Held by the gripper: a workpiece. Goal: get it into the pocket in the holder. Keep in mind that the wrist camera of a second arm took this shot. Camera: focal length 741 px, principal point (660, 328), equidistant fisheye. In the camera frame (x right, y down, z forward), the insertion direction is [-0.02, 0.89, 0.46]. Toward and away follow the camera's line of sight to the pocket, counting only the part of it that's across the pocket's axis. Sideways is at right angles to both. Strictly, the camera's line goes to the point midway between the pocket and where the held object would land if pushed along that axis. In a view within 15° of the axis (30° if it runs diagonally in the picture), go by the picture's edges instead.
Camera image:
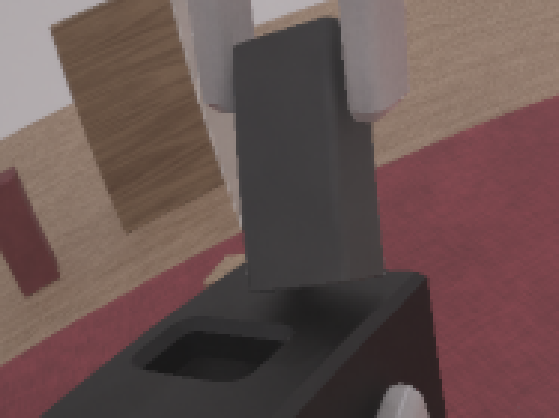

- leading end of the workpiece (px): (316, 283)
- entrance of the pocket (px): (209, 346)
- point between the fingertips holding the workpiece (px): (303, 107)
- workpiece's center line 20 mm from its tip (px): (302, 130)
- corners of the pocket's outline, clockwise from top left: (134, 361), (187, 320), (288, 331), (237, 377)
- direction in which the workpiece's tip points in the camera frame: [0.09, 0.99, 0.15]
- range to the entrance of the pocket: 9.6 cm
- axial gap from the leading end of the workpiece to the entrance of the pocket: 0.28 cm
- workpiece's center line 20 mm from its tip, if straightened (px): (294, 132)
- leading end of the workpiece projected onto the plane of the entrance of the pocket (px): (320, 303)
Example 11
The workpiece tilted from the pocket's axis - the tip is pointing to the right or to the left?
left
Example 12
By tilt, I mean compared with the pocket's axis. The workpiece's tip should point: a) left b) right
b
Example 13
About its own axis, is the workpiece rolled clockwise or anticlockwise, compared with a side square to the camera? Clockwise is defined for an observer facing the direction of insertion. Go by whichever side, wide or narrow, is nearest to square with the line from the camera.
clockwise
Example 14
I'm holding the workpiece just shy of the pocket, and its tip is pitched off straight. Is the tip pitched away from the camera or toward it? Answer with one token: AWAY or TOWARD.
TOWARD
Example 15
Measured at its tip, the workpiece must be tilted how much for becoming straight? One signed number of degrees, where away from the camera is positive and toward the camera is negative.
+19.5°
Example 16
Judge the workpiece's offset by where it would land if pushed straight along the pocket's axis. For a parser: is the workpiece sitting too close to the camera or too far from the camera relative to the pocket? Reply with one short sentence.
It is too far from the camera.
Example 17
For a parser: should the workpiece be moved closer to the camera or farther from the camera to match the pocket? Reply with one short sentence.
It should be moved closer to the camera.
